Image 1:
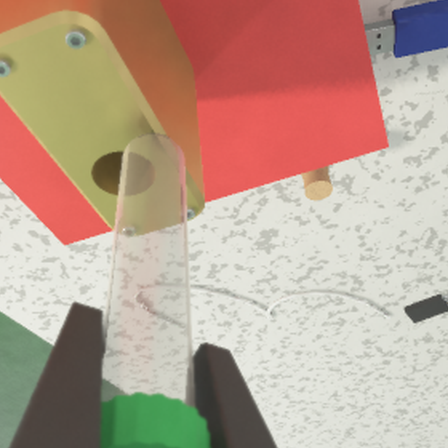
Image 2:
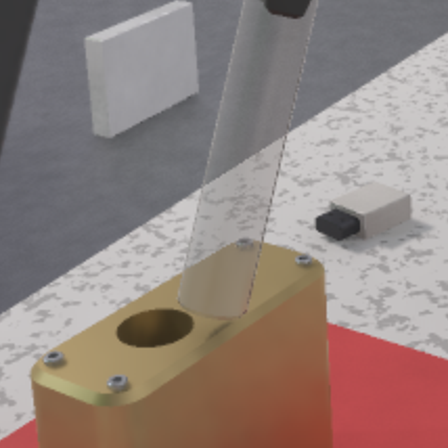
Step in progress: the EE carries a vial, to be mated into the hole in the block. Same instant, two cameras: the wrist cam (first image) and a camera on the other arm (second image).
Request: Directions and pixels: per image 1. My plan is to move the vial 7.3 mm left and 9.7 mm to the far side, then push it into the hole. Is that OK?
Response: Not yet. Tilt the vial's back end 2° right and 19° to the far side, pivoting on its tip. Then make that move, and guide it straight in.
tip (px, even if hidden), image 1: (153, 160)
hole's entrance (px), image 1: (123, 174)
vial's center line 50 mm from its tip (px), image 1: (149, 288)
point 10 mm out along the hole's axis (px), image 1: (123, 205)
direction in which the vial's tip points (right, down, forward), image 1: [-0.08, -0.63, 0.77]
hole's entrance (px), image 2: (155, 327)
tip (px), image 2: (211, 308)
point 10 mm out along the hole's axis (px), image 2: (151, 284)
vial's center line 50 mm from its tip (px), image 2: (264, 73)
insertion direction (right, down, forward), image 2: [0.01, 0.96, 0.28]
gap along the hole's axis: 4.7 mm
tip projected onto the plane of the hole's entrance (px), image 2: (213, 328)
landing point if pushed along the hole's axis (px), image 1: (153, 146)
